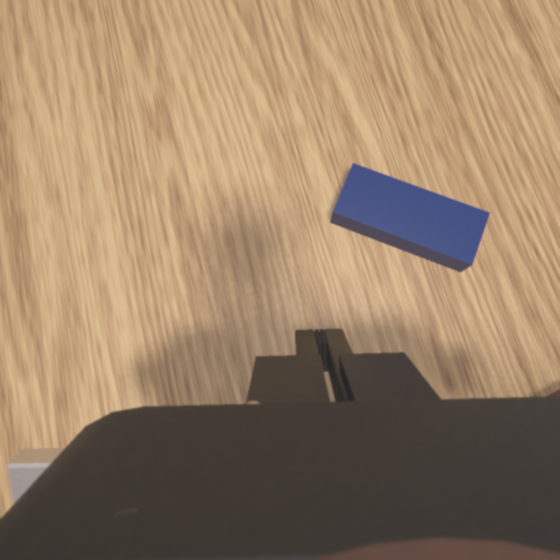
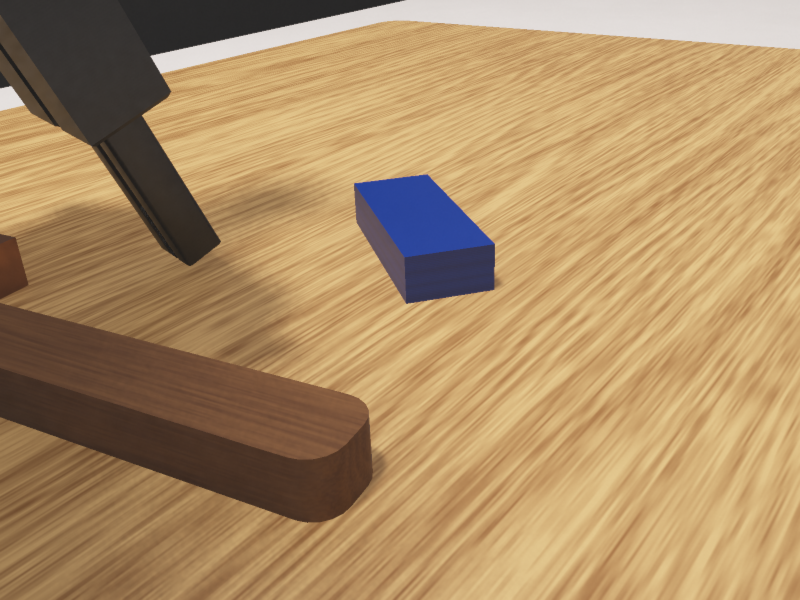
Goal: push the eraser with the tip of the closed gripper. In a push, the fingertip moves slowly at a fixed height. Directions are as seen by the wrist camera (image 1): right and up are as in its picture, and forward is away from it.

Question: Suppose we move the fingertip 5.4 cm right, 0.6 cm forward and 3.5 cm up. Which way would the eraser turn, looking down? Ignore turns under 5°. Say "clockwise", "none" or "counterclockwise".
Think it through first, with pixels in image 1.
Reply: The push goes from (319, 342) to (461, 247).
In image 1, it goes mostly right.
The center of mass is at (406, 217).
The push's line passes below the center of mass.
Pushing right, below the center of mass, turns it counterclockwise.
Answer: counterclockwise
